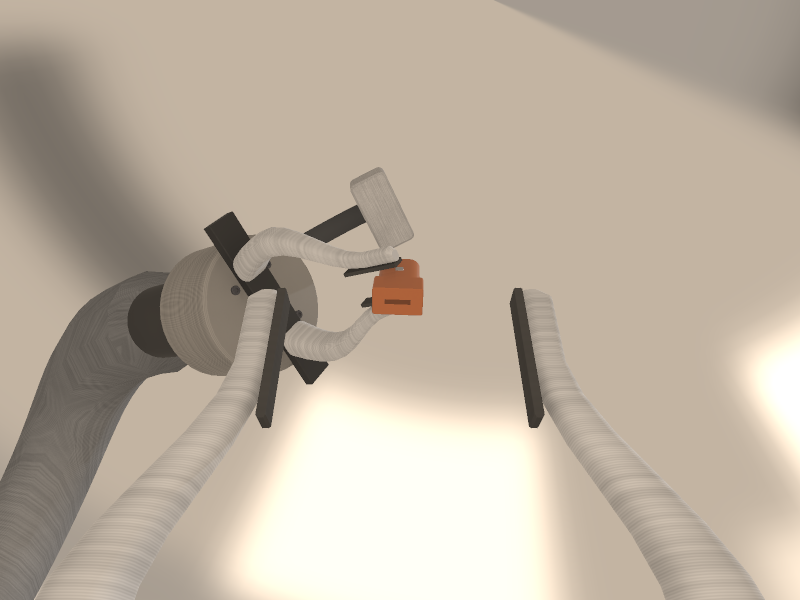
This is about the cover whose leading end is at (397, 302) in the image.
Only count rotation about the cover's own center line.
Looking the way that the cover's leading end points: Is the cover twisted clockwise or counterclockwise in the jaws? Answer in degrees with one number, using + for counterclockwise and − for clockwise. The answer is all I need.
27

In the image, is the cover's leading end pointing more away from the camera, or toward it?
Toward

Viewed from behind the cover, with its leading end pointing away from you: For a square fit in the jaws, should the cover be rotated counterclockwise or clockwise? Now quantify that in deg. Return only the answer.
Clockwise, 27°
